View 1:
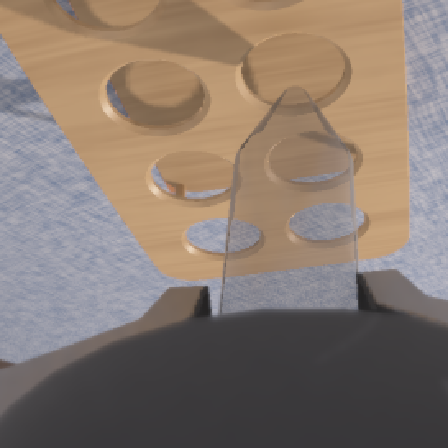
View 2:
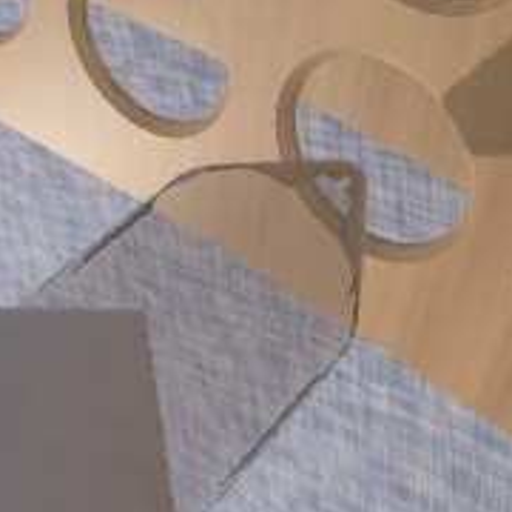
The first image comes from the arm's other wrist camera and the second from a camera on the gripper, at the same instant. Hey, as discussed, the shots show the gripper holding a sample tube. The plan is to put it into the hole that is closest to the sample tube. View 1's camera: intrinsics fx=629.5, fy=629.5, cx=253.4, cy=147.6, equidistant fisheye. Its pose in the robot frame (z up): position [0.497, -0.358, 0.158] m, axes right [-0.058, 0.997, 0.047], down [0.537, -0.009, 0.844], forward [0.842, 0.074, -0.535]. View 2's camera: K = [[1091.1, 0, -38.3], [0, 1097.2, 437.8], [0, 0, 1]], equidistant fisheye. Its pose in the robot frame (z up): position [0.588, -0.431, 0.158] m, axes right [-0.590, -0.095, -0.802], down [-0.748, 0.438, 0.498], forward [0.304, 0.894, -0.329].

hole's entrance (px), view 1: (293, 76)
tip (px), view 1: (295, 96)
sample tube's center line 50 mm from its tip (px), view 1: (291, 263)
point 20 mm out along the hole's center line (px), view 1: (299, 135)
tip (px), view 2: (343, 183)
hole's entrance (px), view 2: (371, 158)
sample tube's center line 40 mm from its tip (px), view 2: (170, 353)
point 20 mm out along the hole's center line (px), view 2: (286, 229)
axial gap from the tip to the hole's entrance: 7.3 mm
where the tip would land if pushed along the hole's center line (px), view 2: (372, 159)
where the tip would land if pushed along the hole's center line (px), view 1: (293, 76)

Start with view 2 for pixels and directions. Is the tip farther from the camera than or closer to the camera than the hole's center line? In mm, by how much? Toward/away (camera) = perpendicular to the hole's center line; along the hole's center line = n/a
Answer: closer, 0.1 mm

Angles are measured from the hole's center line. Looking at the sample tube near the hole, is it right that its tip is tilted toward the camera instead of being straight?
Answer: No

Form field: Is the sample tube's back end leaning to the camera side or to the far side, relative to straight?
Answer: The back end leans 6° to the camera side.

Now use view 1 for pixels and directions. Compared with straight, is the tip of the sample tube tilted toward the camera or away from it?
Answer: The tip is tilted 5° away from the camera.
